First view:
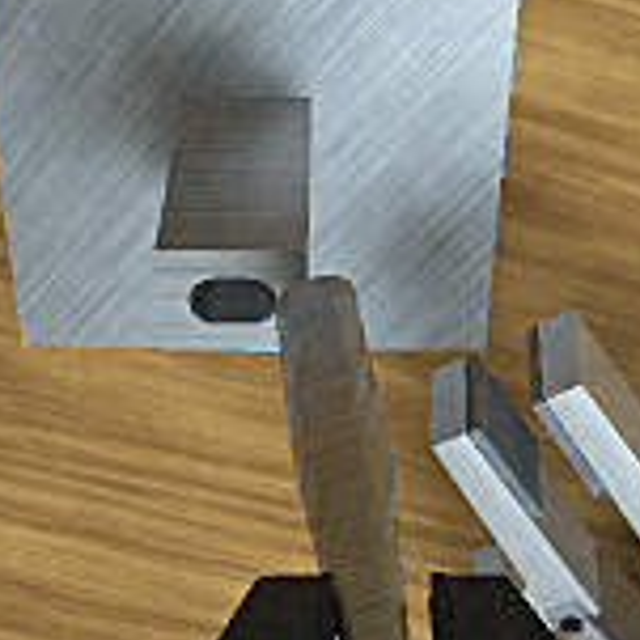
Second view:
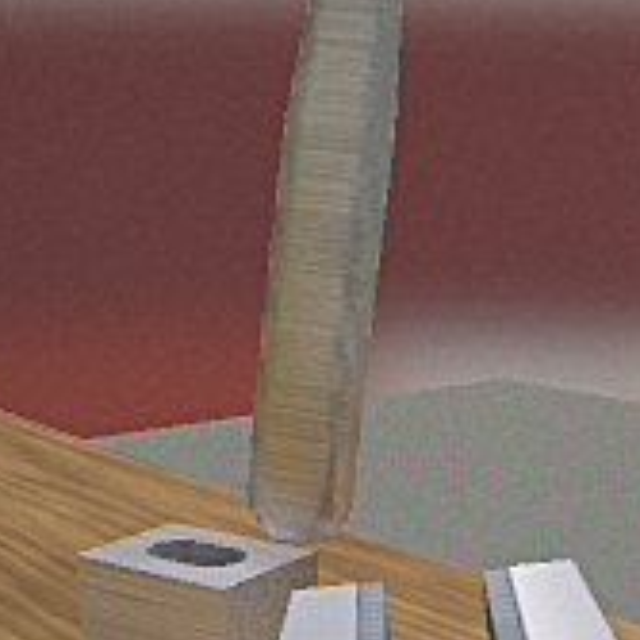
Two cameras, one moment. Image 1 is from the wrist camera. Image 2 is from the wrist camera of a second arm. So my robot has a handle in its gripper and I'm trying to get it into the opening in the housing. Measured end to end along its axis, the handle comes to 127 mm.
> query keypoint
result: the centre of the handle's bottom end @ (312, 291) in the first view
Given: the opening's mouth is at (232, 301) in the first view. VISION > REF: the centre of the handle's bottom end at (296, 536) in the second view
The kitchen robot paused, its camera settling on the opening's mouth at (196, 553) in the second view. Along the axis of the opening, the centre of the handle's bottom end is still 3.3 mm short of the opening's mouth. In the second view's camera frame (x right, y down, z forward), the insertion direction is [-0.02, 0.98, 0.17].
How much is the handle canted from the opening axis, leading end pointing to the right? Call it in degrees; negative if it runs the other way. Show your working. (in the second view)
Leading end at (296, 536)
50 mm back along its center line: (339, 126)
If it were straight, that would be at (294, 124)
The difference has a component of 45.6 px to the right
At about 8.39 px/mm, that's 45.6 / 8.39 = 5.4 mm
Its back end leans asin(5.4 / 50) = 6° that way, so its leading end points to the left
Answer: -6
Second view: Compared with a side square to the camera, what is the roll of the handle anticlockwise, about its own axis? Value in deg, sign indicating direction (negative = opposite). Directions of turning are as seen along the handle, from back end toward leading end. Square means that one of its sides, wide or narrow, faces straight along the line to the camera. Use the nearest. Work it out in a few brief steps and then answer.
Across its leading end, its midline runs from (266, 531) to (326, 542)
Square to the camera, that would run from (264, 533) to (328, 539)
So it's rolled about 17° clockwise
Answer: -17
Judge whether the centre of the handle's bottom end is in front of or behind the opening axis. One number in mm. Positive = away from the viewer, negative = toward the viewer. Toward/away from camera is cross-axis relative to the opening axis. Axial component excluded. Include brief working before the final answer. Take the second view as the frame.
The second view: leading end at (296, 536), opening at (196, 553)
The first view: leading end at (312, 291), opening at (232, 301)
Let g be the gap along the axis, d the offset away from the second view's camera, and s the offset to the right in the second view
s ≈ 12.8 mm
In the second view it looks 1.5 mm out along the axis: 0.96 g + 0.28 d - 0.01 s = 1.5
In the first view it looks -3.0 mm out along the axis: 0.52 g - 0.6 d - 0.61 s = -3.0
Solving: g = 3.2 mm, d = -5.2 mm
Answer: -5.2
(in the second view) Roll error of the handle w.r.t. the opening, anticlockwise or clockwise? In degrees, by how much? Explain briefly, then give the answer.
Across its leading end, its midline runs from (266, 531) to (326, 542)
Matched to the opening, that would run from (271, 529) to (322, 544)
So it's rolled about 18° anticlockwise
Answer: 18° anticlockwise
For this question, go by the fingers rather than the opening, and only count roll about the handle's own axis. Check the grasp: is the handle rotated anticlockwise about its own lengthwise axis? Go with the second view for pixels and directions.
Yes
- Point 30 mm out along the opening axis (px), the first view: (222, 406)
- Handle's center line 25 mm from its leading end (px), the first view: (326, 368)
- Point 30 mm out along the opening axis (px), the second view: (188, 316)
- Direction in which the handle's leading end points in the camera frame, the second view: [-0.13, 0.98, 0.15]
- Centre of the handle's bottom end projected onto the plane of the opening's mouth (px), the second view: (297, 562)
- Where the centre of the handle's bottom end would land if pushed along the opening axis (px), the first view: (313, 281)
